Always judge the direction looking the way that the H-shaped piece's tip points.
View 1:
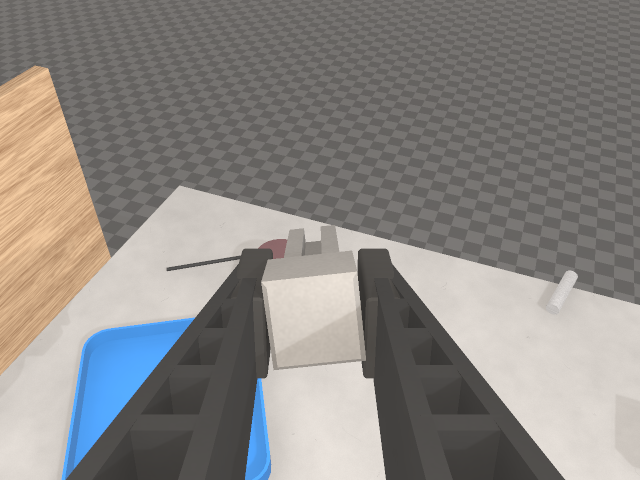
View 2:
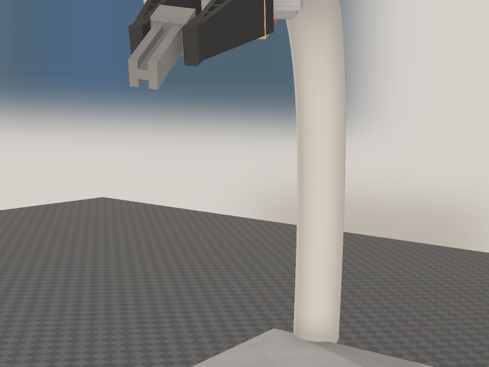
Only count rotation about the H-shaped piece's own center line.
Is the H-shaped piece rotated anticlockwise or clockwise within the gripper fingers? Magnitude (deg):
anticlockwise, 6°
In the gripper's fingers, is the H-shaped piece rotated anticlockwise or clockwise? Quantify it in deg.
anticlockwise, 6°
